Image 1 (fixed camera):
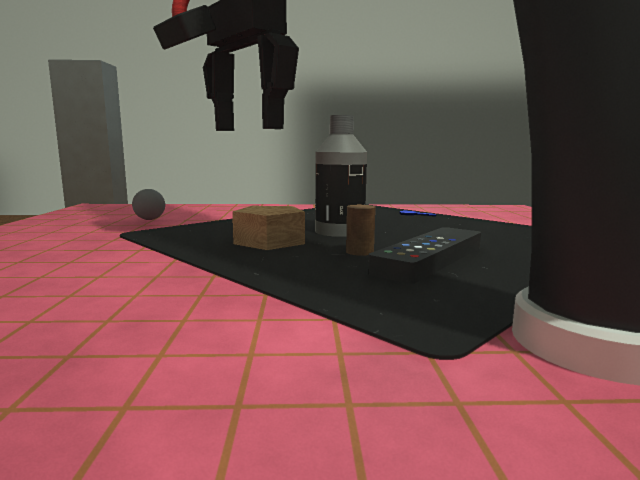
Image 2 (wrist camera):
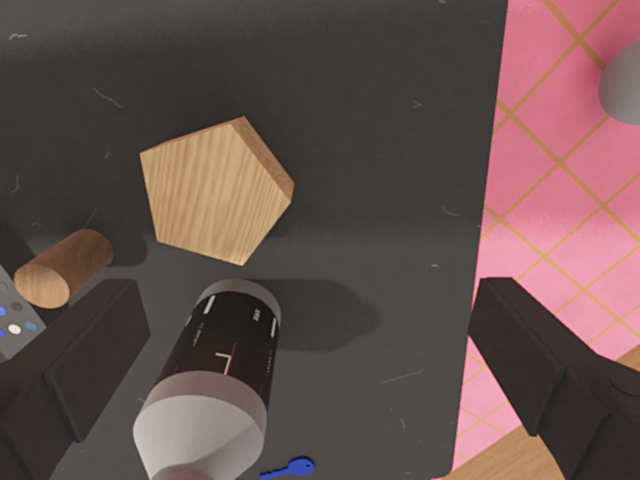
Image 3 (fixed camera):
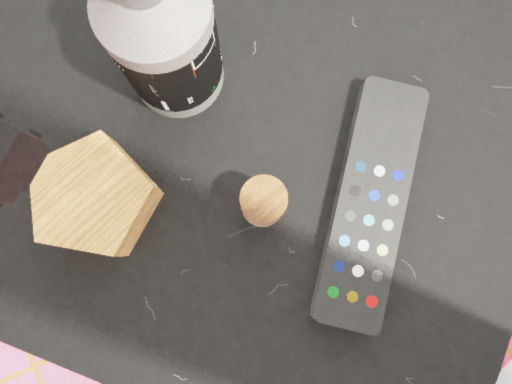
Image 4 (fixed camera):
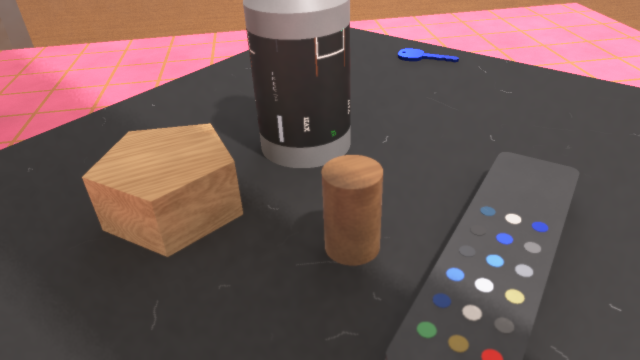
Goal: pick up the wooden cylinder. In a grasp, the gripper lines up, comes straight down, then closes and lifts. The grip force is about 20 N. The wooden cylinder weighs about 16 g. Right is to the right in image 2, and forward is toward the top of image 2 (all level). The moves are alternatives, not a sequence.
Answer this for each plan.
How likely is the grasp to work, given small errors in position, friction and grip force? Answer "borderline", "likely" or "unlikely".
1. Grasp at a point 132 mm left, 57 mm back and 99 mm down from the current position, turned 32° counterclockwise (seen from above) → unlikely
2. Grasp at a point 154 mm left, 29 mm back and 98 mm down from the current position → likely
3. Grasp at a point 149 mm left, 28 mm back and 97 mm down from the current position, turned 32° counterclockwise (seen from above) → likely
